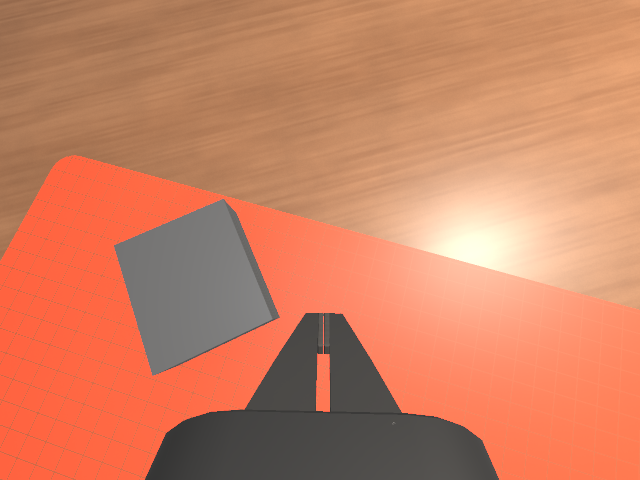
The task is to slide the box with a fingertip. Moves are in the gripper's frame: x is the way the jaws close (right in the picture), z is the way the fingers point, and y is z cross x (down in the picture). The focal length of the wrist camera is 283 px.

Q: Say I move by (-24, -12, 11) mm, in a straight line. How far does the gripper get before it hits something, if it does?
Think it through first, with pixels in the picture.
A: Path of the gripper's tip: (323, 316) to (275, 282)
Height above the table: 16 mm to 16 mm
After 13 mm, a finger hits the box at (272, 319).
Answer: About 13 mm
